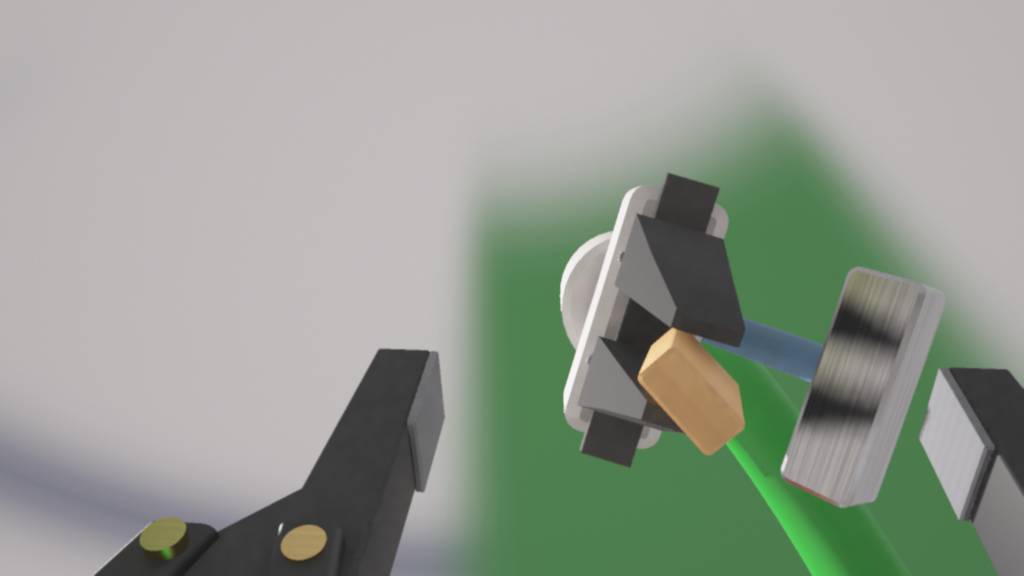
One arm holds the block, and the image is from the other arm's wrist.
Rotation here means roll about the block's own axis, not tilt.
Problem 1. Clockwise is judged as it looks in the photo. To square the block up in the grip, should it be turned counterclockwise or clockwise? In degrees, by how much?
counterclockwise, 31°
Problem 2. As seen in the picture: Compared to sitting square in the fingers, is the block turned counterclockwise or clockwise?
clockwise
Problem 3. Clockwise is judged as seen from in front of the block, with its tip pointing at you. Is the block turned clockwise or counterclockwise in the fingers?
clockwise
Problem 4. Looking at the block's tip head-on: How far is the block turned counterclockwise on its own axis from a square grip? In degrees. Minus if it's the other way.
-31
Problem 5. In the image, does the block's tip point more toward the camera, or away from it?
toward
